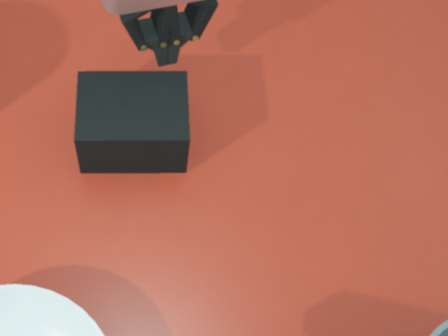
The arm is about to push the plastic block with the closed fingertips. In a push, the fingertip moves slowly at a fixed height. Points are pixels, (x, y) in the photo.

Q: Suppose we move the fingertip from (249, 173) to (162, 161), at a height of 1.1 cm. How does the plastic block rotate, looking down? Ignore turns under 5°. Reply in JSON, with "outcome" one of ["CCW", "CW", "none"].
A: {"outcome": "CW"}

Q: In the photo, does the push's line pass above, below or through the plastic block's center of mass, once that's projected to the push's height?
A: Below it

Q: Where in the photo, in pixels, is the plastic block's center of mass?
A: (132, 122)

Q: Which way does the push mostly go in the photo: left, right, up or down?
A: left
